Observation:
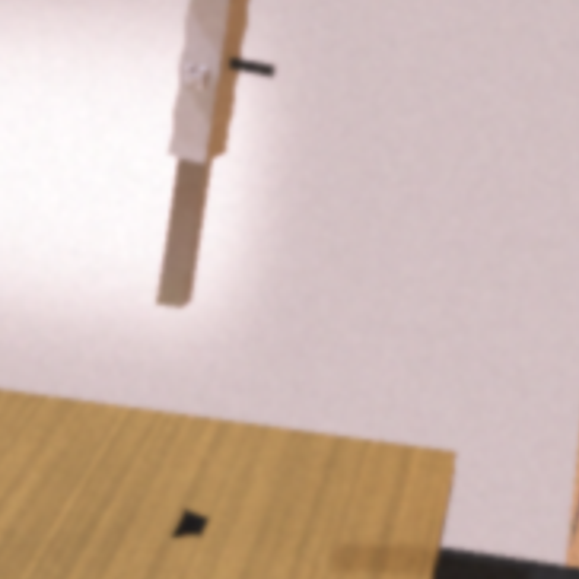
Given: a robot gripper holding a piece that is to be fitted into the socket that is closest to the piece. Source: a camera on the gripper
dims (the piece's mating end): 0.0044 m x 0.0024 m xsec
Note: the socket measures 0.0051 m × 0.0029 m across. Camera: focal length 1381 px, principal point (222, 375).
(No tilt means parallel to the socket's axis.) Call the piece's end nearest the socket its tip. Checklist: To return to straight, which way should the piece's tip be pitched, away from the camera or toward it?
The tip should be pitched 10.4° away from the camera.
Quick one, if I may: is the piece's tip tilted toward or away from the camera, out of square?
Toward
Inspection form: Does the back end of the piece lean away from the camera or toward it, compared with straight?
The back end leans 10.4° away from the camera.
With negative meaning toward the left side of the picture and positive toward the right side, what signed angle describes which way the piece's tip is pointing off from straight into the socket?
-9.0°
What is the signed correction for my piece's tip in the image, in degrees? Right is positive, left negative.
9.0°
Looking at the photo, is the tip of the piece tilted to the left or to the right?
To the left.
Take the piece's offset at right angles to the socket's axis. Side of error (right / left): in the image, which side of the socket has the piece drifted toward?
Left
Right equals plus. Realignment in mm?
1 mm
